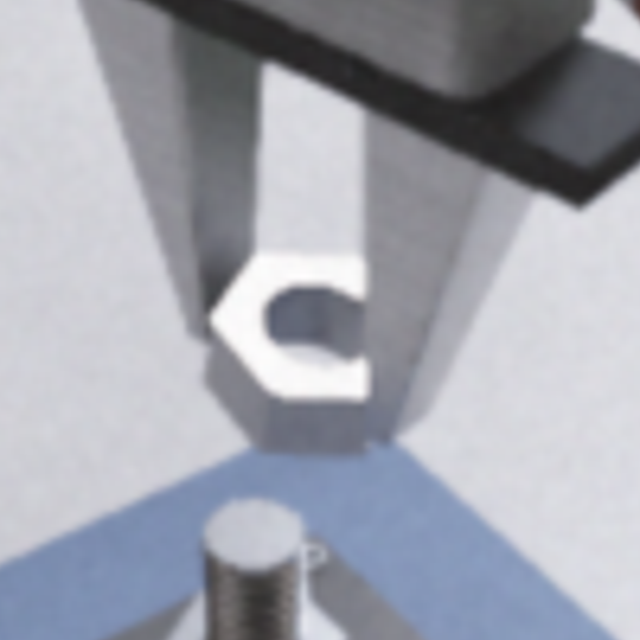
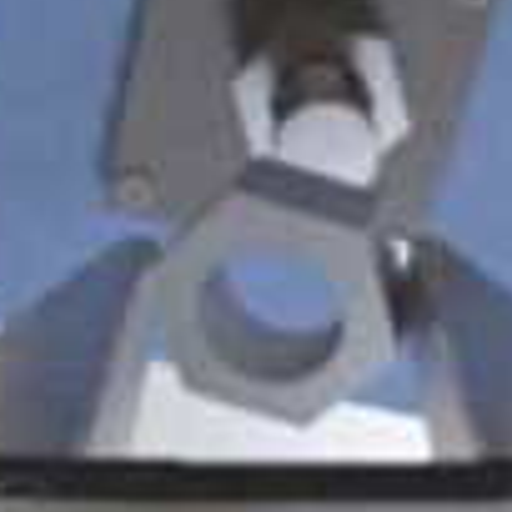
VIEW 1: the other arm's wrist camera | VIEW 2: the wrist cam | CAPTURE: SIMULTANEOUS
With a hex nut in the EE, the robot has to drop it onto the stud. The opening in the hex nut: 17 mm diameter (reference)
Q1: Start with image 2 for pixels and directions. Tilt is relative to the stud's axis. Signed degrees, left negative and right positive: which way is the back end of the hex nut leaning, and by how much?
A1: -11°
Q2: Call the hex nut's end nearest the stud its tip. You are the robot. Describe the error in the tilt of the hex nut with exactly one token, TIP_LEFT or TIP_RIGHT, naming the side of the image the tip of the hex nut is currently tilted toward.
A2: TIP_RIGHT
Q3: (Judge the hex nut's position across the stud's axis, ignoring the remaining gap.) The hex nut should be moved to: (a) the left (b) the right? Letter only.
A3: b
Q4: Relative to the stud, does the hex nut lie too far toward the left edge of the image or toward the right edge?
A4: It lies too far toward the left edge.
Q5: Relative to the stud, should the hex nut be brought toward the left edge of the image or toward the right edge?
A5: It should be brought toward the right edge.
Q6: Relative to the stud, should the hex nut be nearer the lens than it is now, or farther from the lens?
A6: Nearer
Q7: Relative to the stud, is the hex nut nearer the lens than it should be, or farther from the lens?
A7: Farther
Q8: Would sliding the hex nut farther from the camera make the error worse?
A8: Yes
